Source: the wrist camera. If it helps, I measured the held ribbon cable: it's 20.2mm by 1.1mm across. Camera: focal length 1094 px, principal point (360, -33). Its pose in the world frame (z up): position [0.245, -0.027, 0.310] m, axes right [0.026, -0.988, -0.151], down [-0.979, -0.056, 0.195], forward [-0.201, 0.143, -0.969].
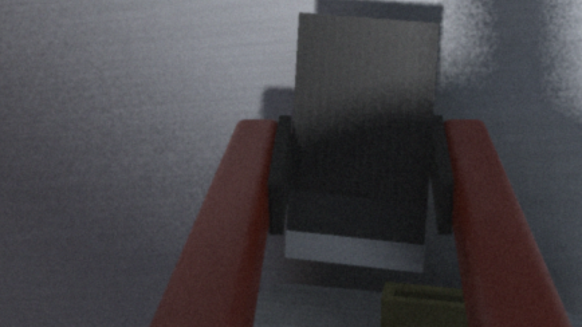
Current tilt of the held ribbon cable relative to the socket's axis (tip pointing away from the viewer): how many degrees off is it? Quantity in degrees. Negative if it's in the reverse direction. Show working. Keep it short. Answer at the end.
If it were straight, the held ribbon cable would be seen about 63° from end-on
It's seen about 71° from end-on
Its tail end leans 71 - 63 = 8° away from the viewer, so its tip points toward the viewer
=> -8
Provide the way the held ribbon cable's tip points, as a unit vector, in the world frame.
[-0.99, 0.01, 0.13]
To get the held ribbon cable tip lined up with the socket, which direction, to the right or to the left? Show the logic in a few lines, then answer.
Tip at (353, 263), socket at (467, 298)
Gap along the axis ≈ 4.1 mm
Pushed straight in, it lands at (353, 289)
Its miss has a component of 114.7 px to the left
Scale that way ≈ 6.93 px/mm
Offset = 114.7 / 6.93 = 16.6 mm
=> right
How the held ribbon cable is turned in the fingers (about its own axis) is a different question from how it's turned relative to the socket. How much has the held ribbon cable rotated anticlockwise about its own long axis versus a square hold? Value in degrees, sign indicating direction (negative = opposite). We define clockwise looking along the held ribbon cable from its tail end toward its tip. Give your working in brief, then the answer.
Across its tip, its midline runs from (285, 256) to (423, 271)
Square in the fingers, that would run from (284, 259) to (423, 267)
So it's rolled about 9° clockwise
=> -9
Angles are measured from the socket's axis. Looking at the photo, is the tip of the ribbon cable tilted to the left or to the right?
To the left.
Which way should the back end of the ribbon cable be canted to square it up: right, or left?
It should be canted left.
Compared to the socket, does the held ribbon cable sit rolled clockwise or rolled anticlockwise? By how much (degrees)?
0°
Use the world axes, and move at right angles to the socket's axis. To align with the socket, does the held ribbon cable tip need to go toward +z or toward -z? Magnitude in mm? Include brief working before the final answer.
Move to the right ≈ 16.6 mm, along [0.00, -1.00, -0.09]
Move away from the viewer ≈ -0.8 mm, along [0.00, 0.09, -1.00]
z: 16.6 × -0.09 + -0.8 × -1.0 = -0.7 mm
=> -z, 0.7 mm
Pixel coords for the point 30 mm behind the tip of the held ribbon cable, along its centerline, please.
(366, 58)
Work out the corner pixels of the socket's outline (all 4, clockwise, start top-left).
(395, 287), (541, 302), (542, 309), (393, 294)
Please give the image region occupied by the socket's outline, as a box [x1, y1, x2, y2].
[393, 287, 542, 309]
